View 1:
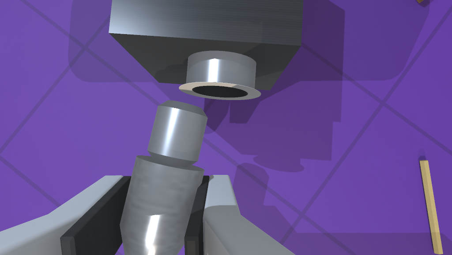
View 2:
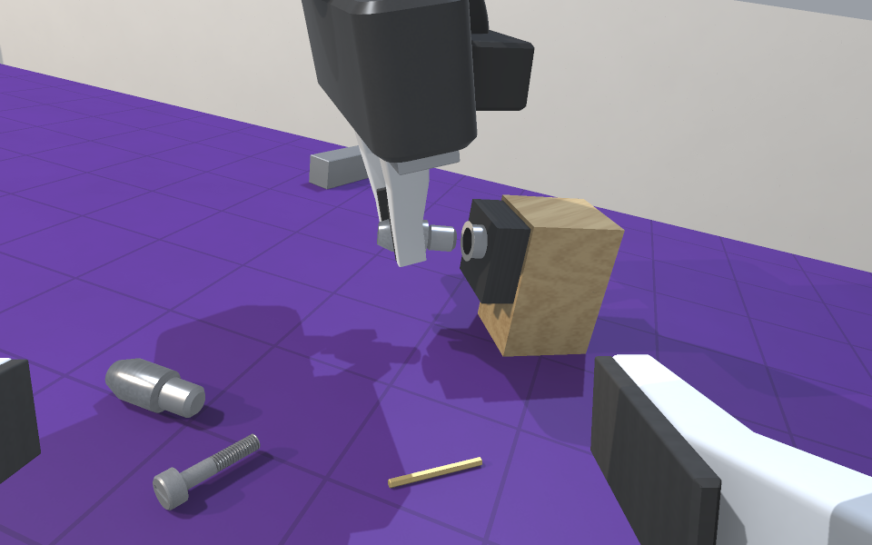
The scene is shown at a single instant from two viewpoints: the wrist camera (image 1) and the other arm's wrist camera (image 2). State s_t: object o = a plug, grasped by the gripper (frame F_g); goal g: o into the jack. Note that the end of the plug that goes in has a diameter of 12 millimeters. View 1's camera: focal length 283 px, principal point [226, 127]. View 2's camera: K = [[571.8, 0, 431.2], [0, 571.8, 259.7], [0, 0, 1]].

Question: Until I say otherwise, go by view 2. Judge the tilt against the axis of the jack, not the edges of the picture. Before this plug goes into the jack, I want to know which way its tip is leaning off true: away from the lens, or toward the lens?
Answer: Toward the lens

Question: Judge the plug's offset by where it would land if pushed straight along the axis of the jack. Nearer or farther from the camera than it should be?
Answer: farther

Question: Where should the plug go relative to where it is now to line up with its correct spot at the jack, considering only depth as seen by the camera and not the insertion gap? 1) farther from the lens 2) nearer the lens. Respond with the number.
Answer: 2
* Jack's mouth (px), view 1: [220, 92]
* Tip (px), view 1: [184, 104]
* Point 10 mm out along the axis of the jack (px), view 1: [216, 136]
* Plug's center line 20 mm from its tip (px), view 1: [165, 188]
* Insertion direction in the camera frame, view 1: [0.07, -0.99, 0.08]
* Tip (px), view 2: [455, 239]
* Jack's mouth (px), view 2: [467, 241]
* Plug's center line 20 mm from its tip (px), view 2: [413, 236]
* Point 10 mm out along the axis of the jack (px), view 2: [446, 240]
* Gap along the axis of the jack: 3.0 mm
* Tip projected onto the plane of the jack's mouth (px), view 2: [461, 239]
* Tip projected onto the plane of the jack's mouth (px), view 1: [185, 92]

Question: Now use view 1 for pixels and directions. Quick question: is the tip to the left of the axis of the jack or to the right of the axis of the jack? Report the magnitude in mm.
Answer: 7.9 mm left
